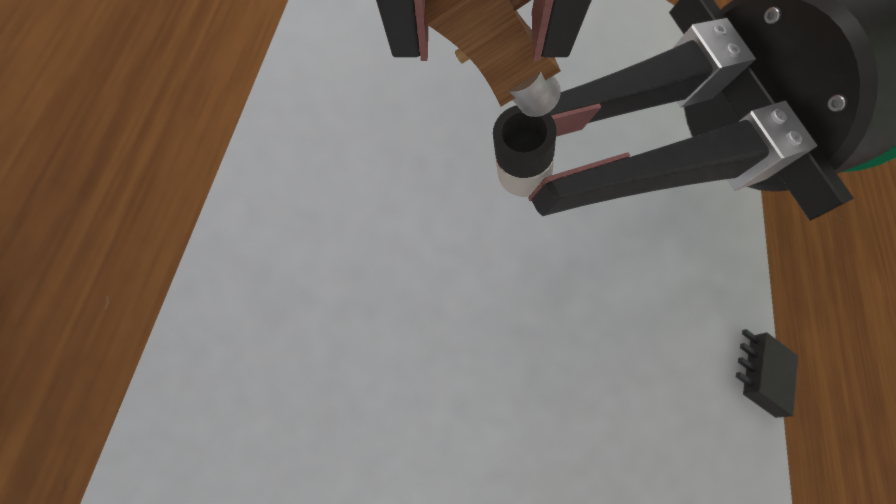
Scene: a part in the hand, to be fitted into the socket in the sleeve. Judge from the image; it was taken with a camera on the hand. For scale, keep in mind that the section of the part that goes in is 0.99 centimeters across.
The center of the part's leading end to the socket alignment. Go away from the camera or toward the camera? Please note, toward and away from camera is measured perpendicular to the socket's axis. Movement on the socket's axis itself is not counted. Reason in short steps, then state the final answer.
Leading end at (539, 97), socket at (524, 131)
Gap along the axis ≈ 8.6 mm
Pushed straight in, it lands at (539, 116)
Its miss has a component of 14.9 px away from the camera
Scale that way ≈ 3.8 px/mm
Offset = 14.9 / 3.8 = 3.9 mm
Answer: toward
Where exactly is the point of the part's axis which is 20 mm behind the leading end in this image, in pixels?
(502, 47)
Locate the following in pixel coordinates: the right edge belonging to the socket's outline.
(547, 131)
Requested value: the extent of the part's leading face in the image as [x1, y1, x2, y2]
[520, 77, 560, 116]
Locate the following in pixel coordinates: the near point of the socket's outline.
(524, 152)
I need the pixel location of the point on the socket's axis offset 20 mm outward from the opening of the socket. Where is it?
(523, 84)
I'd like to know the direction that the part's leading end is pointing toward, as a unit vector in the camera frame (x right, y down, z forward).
[0.49, 0.25, 0.83]
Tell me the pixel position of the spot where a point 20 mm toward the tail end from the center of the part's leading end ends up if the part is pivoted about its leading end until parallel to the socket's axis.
(541, 39)
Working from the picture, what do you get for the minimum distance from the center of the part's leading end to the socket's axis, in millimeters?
5.2 mm
